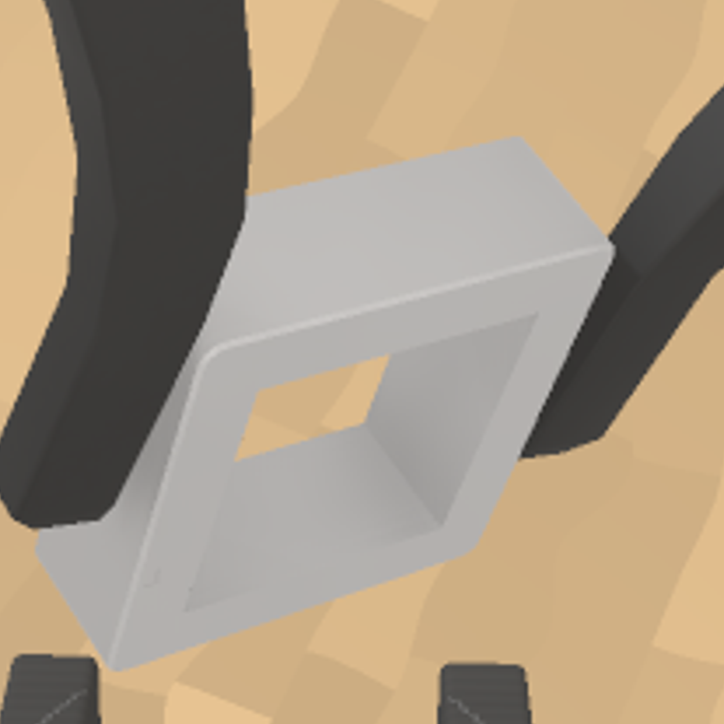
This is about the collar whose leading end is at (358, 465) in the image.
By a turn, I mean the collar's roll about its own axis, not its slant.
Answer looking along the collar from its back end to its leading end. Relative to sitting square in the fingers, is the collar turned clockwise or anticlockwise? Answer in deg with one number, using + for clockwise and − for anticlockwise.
9
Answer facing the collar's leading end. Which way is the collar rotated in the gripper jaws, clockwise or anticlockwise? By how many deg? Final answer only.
Anticlockwise, 9 degrees
